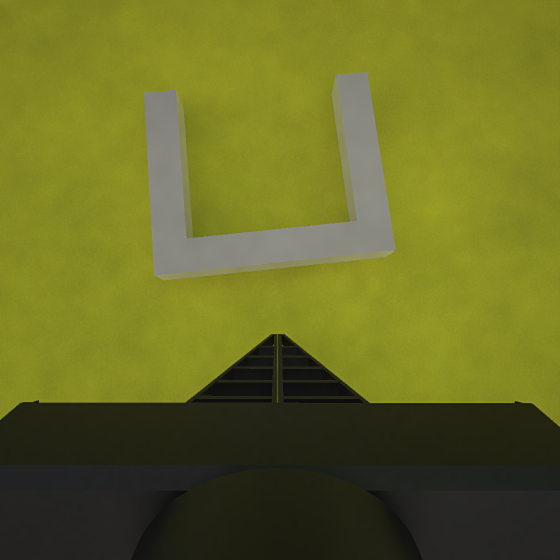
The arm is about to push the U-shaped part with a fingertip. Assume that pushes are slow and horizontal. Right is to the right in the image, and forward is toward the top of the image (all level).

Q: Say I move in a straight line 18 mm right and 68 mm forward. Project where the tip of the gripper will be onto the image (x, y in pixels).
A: (314, 200)

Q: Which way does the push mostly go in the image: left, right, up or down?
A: up

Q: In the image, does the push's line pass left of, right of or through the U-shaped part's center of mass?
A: Right of it

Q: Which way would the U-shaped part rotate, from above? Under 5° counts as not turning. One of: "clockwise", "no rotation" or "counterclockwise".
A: counterclockwise
